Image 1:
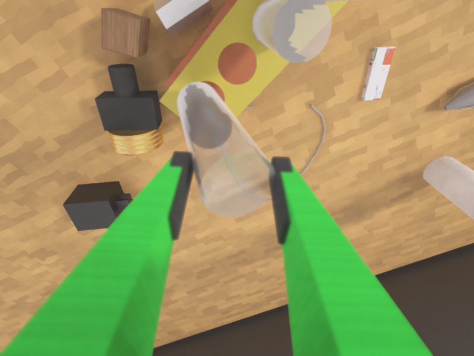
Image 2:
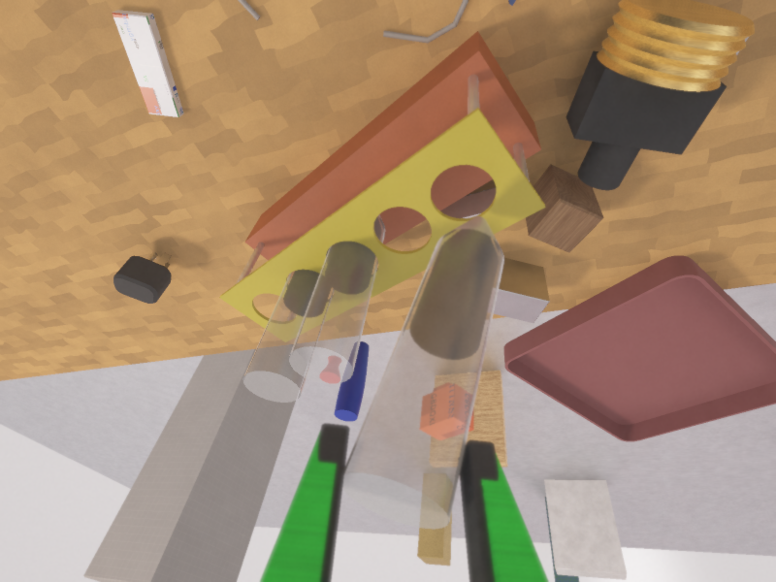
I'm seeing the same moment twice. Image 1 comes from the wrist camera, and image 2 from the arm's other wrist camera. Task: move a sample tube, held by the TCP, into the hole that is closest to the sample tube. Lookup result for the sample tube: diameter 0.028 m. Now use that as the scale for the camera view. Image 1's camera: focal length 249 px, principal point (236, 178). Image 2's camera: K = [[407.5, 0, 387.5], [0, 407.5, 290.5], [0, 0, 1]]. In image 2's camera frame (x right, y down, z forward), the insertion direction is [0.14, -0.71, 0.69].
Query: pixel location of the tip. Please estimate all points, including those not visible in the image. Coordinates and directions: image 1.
(193, 93)

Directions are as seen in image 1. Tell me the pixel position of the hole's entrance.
(206, 100)

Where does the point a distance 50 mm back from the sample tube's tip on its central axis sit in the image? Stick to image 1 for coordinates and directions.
(204, 116)

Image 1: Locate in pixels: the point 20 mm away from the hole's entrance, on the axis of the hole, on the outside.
(206, 108)

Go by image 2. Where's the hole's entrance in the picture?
(462, 194)

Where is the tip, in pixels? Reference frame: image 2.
(479, 223)

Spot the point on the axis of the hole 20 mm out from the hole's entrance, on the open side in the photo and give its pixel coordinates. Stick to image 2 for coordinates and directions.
(462, 221)

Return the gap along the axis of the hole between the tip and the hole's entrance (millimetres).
8.7 mm

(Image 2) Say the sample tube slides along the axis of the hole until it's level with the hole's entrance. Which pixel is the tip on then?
(478, 211)

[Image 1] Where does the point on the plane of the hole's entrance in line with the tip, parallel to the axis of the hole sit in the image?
(194, 90)

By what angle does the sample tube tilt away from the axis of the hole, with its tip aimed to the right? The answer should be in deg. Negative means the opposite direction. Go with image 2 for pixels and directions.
11

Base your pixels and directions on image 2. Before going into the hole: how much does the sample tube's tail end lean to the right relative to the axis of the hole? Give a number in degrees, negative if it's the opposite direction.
-11

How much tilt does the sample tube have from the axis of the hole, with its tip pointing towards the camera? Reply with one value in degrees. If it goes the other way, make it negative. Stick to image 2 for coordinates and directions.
-3

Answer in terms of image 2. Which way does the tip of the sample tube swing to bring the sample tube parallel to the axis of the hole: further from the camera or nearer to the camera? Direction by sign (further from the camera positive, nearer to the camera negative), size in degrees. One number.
-3

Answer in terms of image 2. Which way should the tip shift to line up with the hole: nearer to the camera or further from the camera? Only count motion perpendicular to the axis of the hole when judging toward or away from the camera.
Nearer

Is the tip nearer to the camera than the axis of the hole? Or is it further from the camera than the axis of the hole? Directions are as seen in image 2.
Further

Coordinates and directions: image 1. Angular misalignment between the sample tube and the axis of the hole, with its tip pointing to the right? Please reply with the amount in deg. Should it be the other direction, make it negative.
-11

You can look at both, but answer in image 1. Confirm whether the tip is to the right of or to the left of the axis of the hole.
Left

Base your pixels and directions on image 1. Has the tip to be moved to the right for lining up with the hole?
Yes
